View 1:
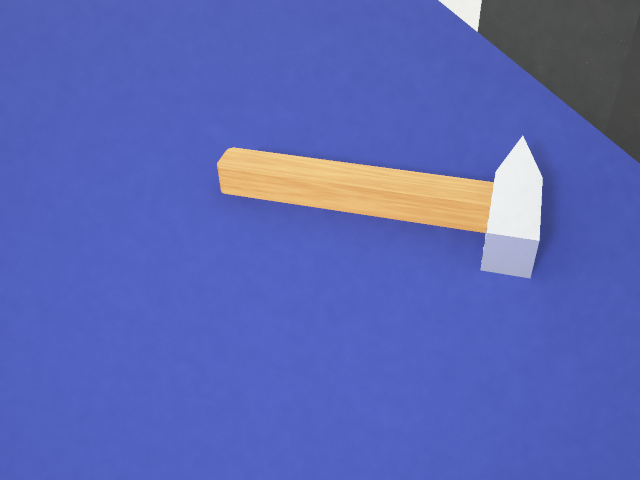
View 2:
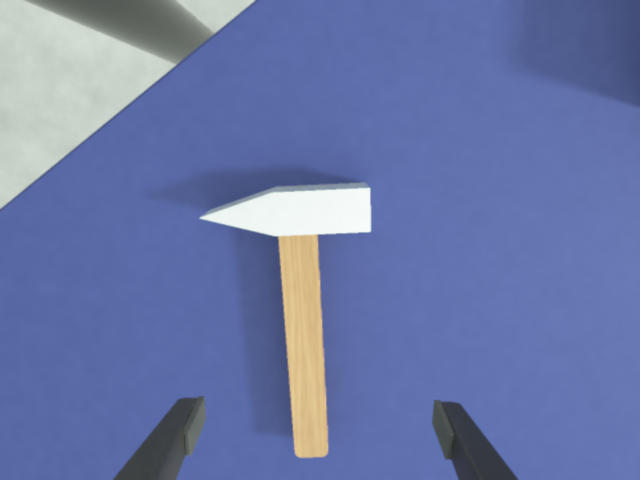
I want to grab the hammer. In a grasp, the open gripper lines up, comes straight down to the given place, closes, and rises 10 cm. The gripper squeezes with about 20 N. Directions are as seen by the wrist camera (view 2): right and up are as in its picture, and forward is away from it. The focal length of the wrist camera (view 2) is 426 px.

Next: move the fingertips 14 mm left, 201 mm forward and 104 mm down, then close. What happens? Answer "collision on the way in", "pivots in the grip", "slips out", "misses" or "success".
pivots in the grip

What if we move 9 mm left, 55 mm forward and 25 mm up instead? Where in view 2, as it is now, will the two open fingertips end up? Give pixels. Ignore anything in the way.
(220, 293) and (375, 296)

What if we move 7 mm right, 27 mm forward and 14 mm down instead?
(245, 417) and (431, 420)

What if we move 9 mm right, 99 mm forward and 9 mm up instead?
(274, 313) and (398, 315)

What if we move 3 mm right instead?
(215, 407) and (442, 411)
